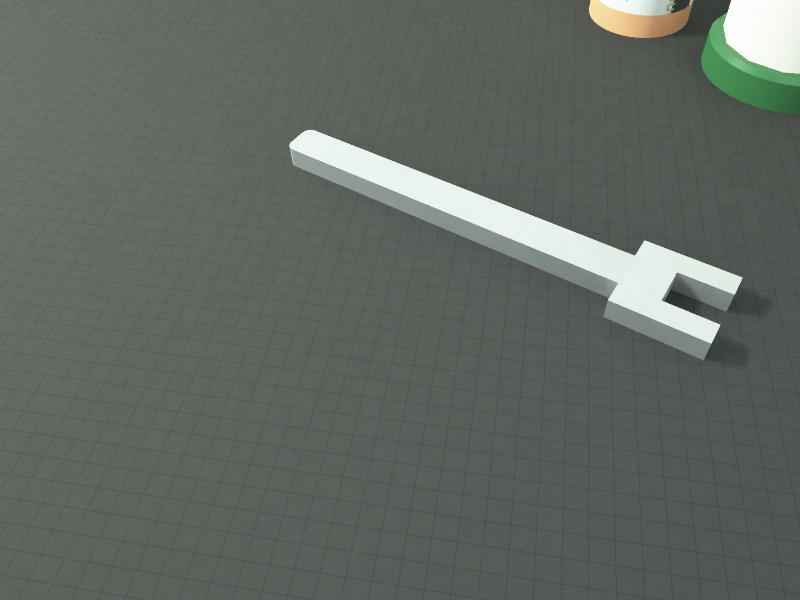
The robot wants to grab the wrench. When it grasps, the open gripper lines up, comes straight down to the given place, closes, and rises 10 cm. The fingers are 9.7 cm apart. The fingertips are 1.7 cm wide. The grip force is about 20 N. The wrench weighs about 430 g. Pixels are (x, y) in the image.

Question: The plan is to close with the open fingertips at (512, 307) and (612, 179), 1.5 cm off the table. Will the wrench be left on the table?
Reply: Yes
